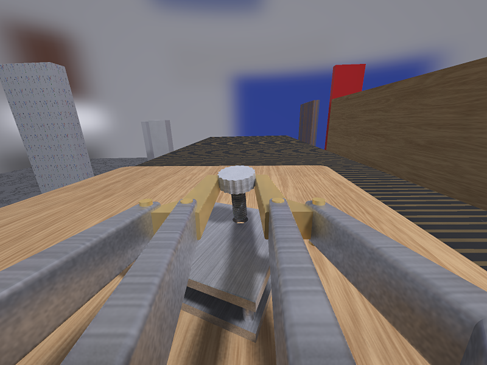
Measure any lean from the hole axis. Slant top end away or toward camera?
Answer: away
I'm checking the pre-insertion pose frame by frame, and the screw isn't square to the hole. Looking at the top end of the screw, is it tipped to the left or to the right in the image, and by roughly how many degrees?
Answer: To the left, about 3°
